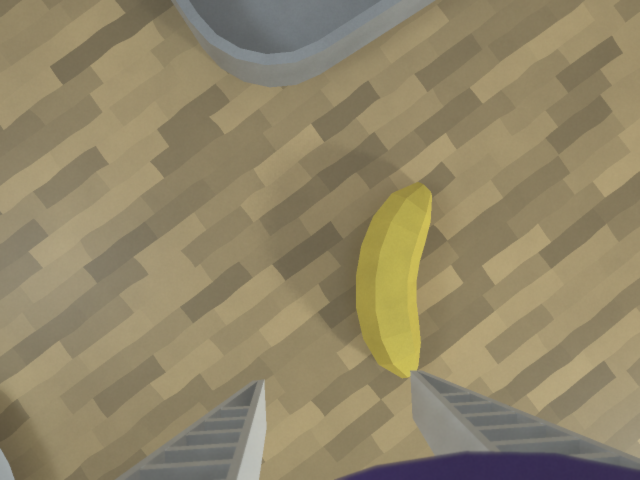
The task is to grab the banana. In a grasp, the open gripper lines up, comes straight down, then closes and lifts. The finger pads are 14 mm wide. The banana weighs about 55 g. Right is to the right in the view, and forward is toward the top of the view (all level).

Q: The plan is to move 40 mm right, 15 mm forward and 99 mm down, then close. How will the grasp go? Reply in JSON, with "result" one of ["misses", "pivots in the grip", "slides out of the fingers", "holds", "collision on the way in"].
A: {"result": "misses"}

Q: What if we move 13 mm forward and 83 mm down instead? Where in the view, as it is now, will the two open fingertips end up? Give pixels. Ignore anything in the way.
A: [277, 316] and [369, 310]
